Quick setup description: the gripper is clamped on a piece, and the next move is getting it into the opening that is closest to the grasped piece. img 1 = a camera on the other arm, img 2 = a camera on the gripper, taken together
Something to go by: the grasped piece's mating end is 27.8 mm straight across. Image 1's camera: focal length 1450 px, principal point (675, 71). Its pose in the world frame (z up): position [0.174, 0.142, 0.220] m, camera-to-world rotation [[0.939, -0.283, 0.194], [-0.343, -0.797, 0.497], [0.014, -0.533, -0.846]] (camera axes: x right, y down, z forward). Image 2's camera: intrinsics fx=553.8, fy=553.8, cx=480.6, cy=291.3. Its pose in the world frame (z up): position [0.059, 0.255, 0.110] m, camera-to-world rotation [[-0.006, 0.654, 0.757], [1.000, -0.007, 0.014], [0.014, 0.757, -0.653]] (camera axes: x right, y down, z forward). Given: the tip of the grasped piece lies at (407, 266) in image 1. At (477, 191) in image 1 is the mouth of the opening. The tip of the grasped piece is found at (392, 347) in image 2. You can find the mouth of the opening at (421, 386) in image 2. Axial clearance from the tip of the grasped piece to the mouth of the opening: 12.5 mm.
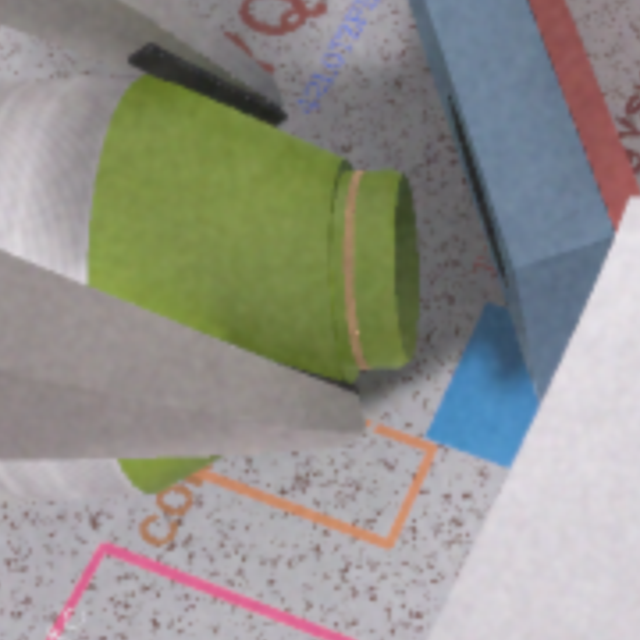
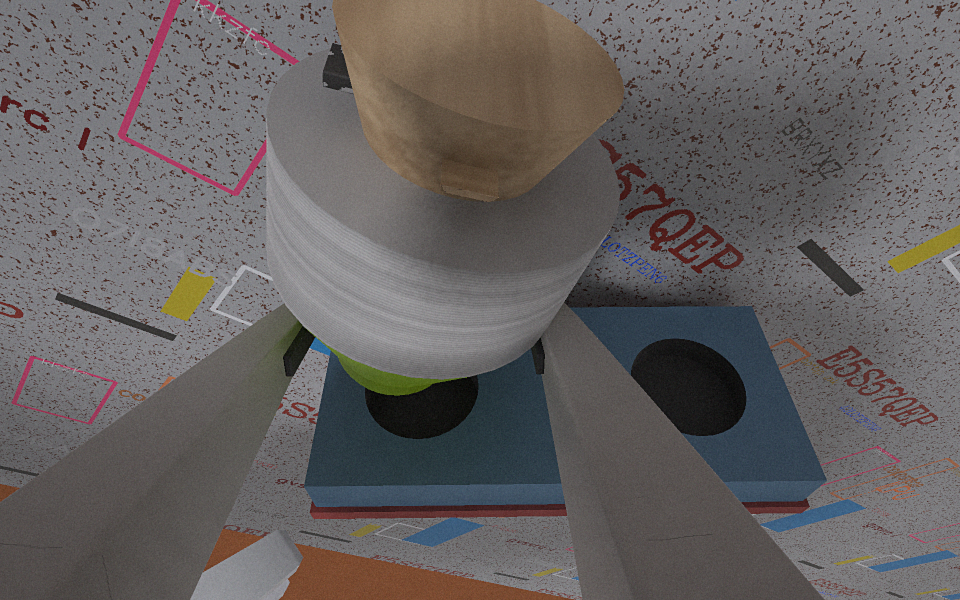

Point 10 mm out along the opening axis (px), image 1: (409, 212)
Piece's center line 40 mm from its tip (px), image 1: (119, 282)
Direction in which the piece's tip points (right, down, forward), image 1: [1.00, -0.05, 0.06]
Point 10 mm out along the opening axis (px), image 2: (418, 365)
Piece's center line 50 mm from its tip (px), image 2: (439, 193)
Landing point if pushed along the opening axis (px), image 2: (398, 374)
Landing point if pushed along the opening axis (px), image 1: (492, 239)
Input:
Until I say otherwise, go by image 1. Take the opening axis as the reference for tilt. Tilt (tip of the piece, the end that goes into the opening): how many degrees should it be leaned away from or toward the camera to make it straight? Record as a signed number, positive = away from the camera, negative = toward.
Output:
7°
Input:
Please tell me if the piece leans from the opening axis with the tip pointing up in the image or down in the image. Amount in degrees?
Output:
Down, 14 degrees
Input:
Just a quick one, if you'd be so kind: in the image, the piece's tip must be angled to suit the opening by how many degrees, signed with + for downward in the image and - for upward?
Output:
-14°
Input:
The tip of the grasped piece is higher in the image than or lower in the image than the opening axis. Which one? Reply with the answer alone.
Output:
Lower
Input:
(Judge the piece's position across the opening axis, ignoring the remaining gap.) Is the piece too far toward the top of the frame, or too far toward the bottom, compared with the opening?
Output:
Too far toward the bottom
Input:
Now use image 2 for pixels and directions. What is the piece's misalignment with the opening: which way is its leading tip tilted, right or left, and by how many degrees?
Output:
Left, 16 degrees
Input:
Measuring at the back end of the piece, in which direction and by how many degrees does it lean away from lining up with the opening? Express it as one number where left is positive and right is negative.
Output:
-16°
